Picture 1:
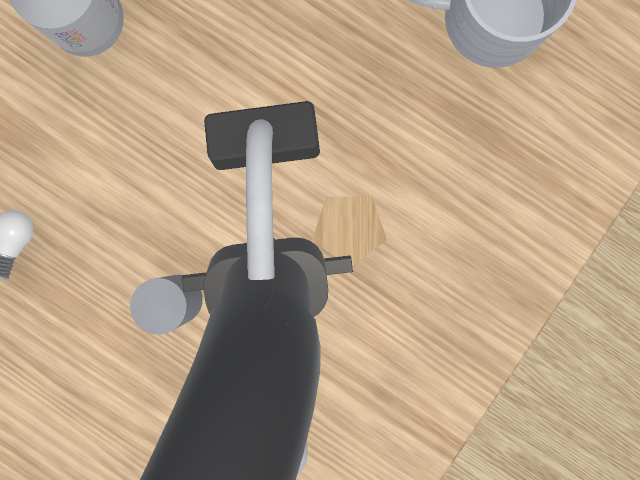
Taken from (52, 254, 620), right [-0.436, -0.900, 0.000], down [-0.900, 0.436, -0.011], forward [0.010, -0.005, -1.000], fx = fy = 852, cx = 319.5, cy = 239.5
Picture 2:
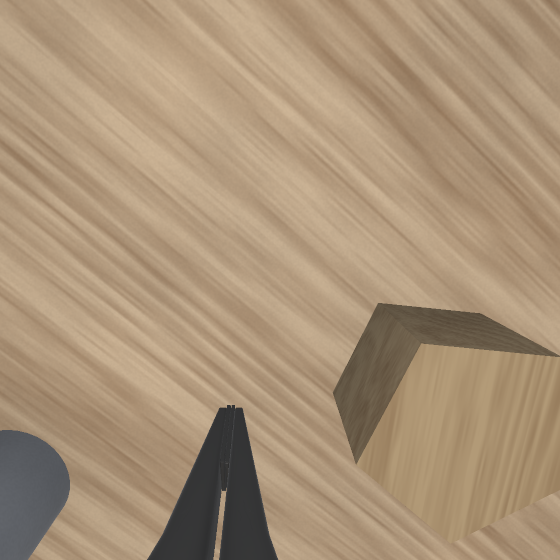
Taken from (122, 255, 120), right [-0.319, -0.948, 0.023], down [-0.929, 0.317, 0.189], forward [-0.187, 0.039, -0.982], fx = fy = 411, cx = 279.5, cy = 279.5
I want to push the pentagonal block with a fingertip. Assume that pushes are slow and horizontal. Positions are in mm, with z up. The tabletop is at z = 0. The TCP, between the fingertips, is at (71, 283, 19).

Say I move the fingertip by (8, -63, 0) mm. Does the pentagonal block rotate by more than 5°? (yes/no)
yes

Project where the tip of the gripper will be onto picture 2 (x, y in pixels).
(452, 317)

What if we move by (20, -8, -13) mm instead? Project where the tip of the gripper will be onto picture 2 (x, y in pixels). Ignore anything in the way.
(239, 324)

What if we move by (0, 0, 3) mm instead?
(230, 424)
